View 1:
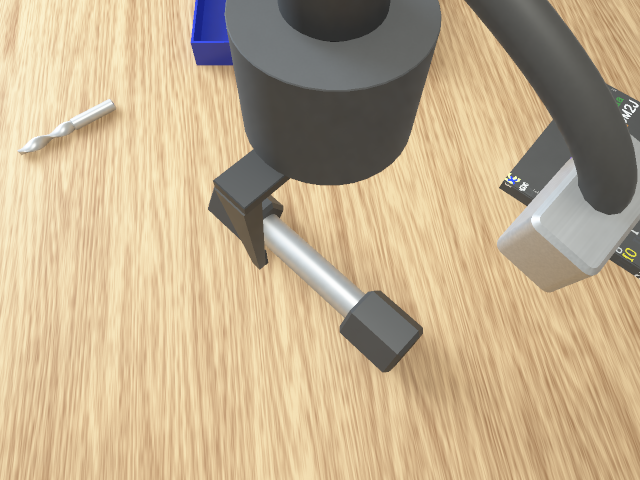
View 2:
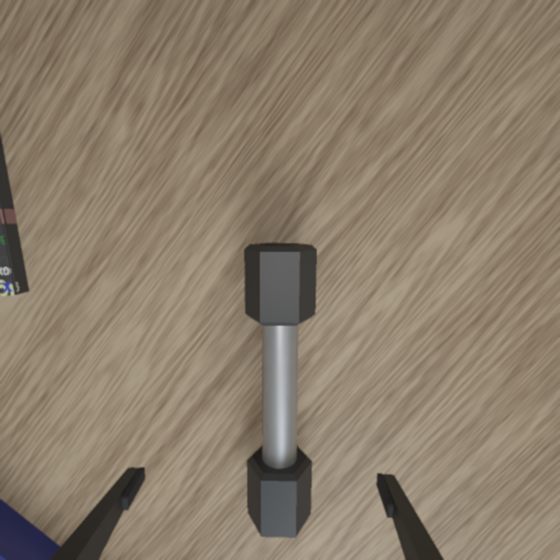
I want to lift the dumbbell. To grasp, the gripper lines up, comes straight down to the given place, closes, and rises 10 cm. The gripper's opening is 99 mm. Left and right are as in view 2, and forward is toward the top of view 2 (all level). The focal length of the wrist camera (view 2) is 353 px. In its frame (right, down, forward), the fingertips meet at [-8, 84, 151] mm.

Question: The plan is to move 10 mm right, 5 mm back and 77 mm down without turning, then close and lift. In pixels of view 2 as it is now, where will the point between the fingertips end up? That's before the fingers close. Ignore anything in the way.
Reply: [284, 397]

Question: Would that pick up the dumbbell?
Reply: No.

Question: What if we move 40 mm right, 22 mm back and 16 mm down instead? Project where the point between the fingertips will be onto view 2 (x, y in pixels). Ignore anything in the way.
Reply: [346, 493]

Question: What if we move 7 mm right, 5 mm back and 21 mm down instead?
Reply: [278, 453]

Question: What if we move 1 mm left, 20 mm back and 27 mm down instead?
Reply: [262, 472]

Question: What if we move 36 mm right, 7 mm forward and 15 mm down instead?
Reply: [339, 440]

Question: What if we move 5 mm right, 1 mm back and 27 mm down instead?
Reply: [273, 439]

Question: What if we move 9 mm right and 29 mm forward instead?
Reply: [281, 413]
